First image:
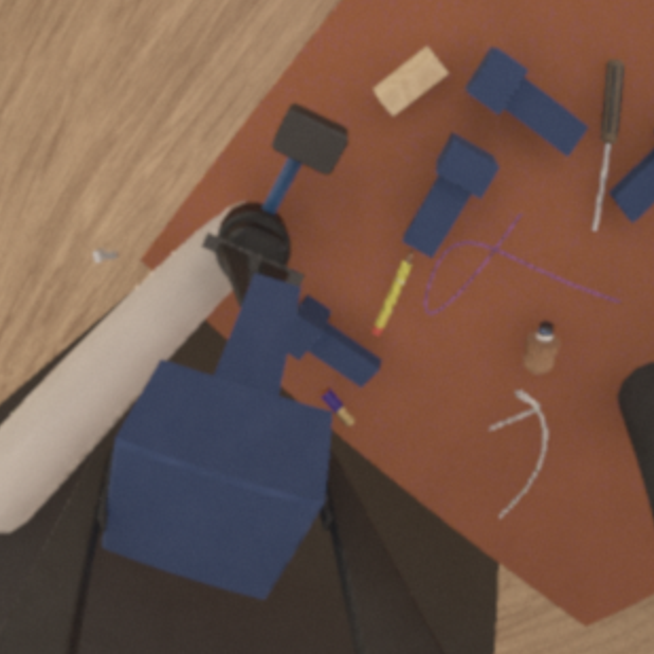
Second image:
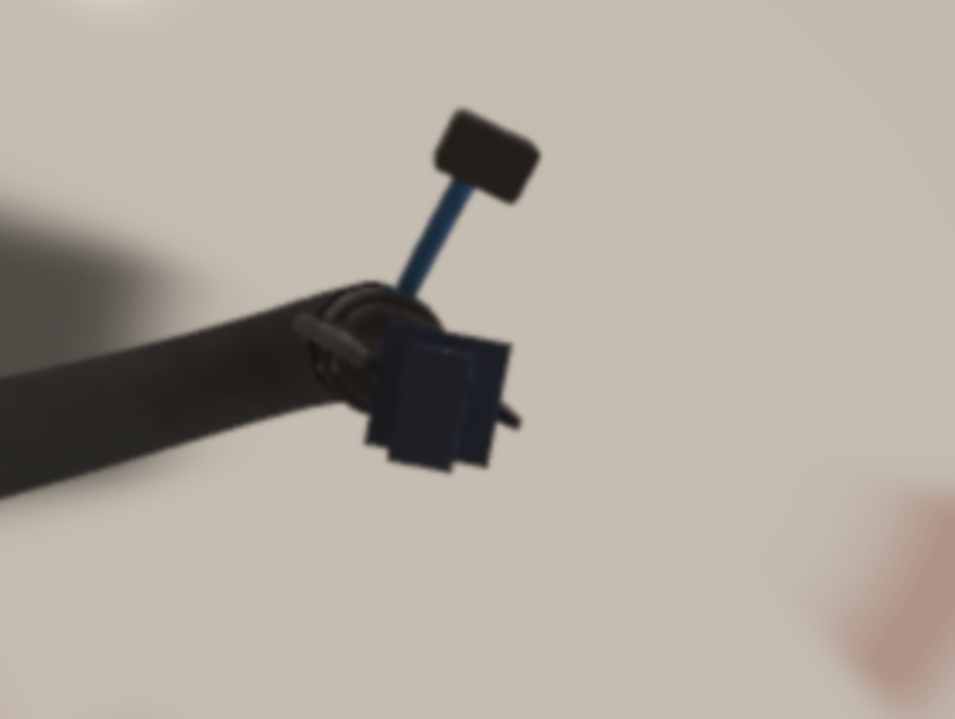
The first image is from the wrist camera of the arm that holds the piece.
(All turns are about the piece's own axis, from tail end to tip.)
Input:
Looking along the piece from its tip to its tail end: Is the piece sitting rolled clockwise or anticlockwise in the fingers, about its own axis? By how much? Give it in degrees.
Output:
anticlockwise, 12°
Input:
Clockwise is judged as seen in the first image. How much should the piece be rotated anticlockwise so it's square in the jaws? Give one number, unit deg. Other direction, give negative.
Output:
12
